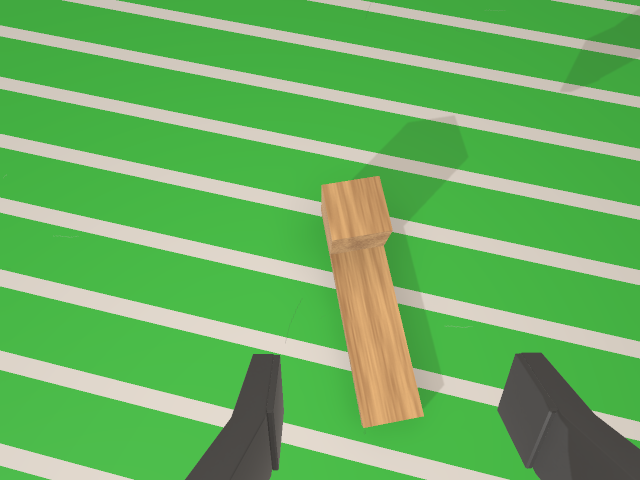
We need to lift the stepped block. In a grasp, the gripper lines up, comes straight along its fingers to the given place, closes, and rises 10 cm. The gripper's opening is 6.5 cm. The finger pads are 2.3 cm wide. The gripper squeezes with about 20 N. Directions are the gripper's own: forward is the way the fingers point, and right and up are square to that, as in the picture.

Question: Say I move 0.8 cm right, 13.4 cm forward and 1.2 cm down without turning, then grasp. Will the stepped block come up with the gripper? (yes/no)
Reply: yes

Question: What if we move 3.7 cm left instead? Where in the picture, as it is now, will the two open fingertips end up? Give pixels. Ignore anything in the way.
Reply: (154, 384) and (378, 383)

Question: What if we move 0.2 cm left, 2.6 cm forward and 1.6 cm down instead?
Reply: (283, 356) and (457, 355)

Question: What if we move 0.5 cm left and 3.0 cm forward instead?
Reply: (275, 316) and (454, 315)
